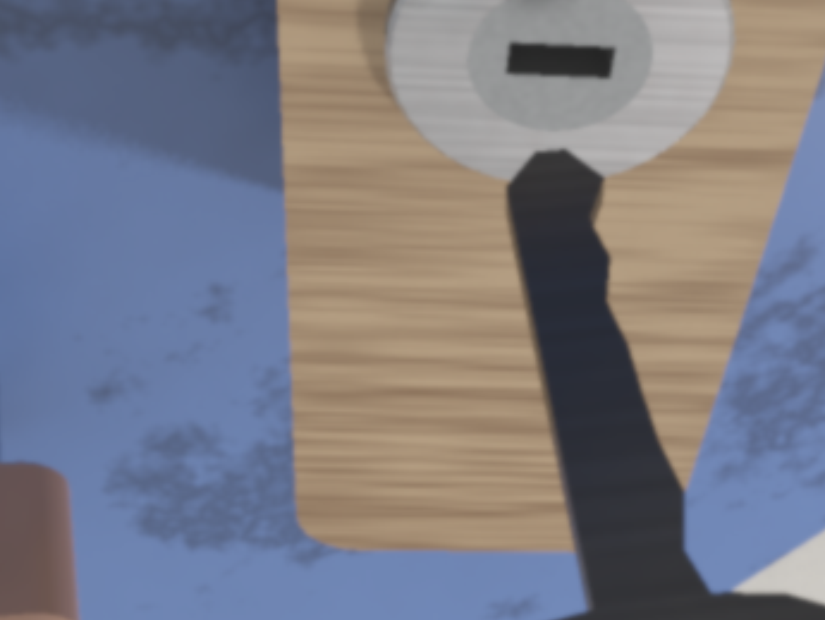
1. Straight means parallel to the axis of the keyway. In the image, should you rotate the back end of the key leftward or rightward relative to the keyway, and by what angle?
Leftward, 6°
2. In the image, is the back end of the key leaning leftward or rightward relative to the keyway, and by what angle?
Rightward, 6°
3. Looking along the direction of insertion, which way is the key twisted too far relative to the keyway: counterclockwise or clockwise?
counterclockwise
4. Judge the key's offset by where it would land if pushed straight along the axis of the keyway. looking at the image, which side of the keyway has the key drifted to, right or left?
left
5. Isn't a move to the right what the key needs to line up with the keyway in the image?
Yes
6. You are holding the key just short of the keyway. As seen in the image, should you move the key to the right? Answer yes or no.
Yes
